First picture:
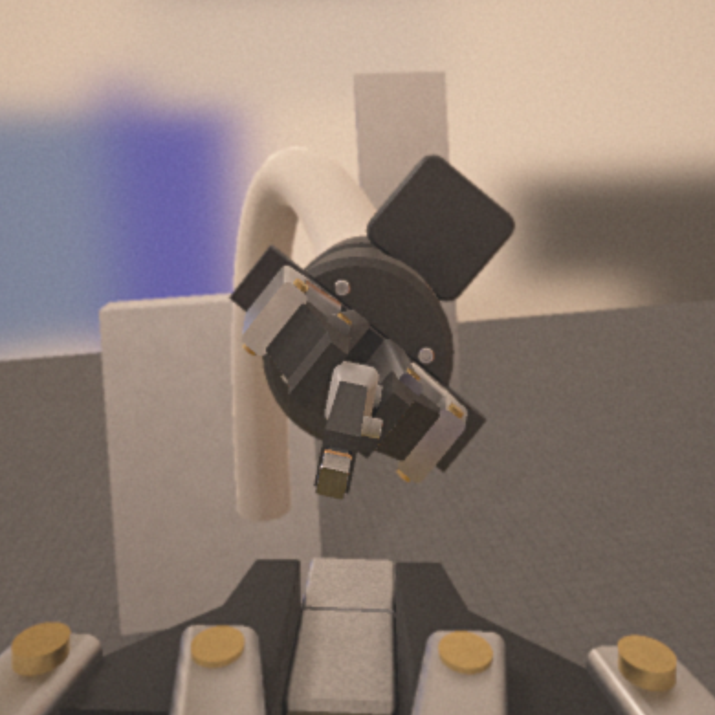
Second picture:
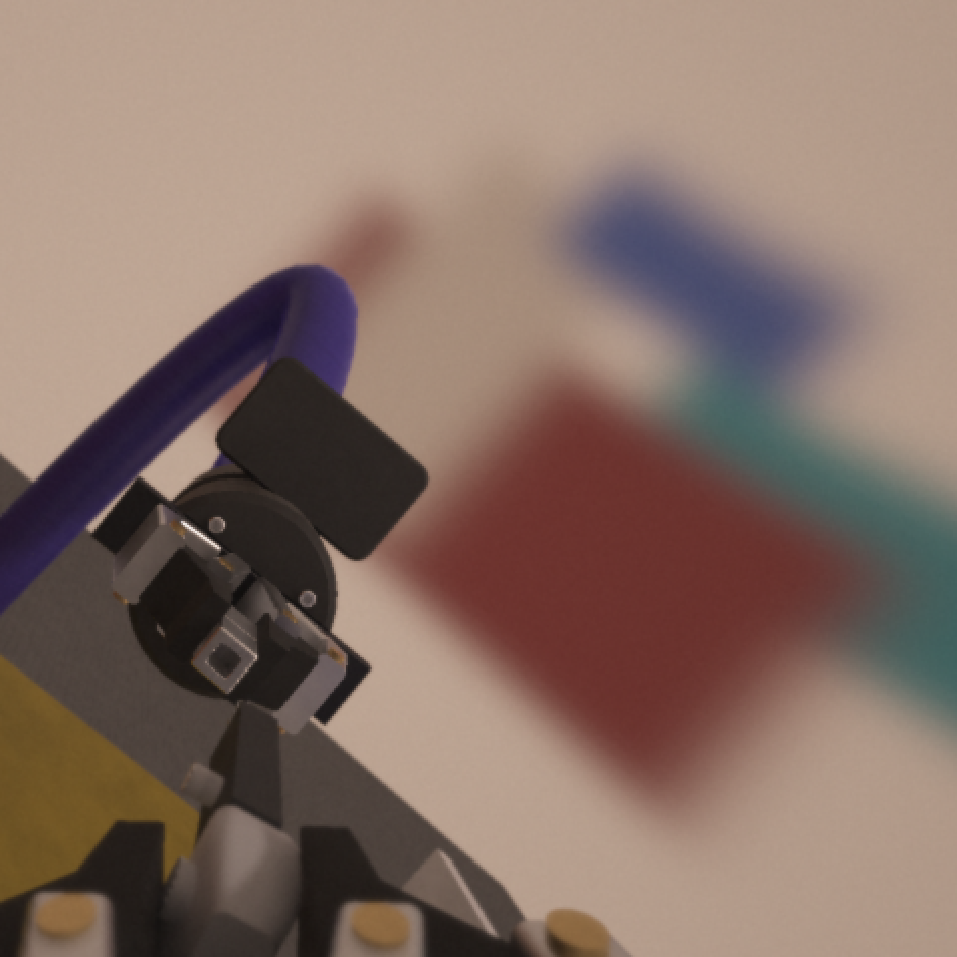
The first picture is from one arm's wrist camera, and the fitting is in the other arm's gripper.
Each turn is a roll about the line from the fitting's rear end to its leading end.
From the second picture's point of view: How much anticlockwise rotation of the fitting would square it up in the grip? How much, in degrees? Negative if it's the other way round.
27.3
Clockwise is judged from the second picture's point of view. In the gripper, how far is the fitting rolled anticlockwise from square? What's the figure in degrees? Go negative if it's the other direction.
-27.3
